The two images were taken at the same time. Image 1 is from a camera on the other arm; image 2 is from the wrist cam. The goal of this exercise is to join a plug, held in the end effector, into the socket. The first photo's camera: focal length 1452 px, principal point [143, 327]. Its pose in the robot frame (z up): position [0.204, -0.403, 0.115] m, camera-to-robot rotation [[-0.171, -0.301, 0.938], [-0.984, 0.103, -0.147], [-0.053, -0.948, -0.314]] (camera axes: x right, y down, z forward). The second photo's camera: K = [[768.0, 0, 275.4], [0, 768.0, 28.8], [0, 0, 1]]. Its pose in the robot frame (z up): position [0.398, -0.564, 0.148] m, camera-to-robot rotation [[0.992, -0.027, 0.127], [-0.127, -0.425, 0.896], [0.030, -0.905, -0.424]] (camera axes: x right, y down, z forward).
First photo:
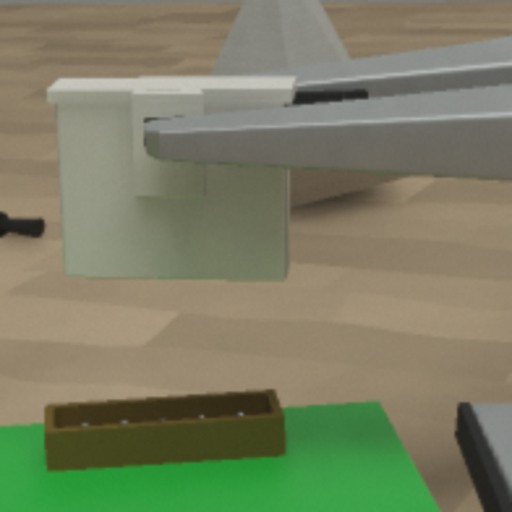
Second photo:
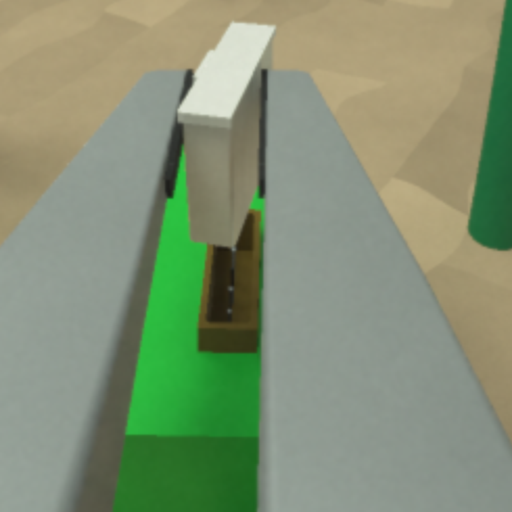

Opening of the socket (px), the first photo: [162, 410]
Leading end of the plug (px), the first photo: [177, 270]
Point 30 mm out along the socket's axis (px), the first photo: [152, 220]
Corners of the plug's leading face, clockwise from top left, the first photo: [74, 260], [290, 264], [286, 281], [63, 277]
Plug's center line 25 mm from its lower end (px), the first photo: [172, 104]
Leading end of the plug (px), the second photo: [235, 189]
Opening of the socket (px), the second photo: [232, 262]
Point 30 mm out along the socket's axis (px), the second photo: [233, 144]
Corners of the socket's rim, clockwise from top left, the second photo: [217, 212], [254, 213], [250, 323], [205, 322]
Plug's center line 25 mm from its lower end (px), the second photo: [231, 79]
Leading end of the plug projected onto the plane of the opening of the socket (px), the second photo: [234, 274]
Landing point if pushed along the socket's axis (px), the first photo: [184, 407]

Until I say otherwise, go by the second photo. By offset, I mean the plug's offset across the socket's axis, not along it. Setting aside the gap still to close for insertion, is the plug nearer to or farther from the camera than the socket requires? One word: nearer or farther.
nearer

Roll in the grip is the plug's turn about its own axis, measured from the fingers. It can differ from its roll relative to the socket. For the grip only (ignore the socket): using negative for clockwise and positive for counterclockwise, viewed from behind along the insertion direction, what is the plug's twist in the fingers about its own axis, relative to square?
-12°

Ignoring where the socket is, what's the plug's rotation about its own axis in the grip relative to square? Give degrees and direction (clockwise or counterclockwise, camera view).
12° clockwise

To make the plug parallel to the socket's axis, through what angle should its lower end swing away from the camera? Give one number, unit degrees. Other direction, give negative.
-1

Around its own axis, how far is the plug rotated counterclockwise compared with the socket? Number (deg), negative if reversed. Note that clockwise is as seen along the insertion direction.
-12

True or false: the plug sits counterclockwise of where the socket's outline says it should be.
False.
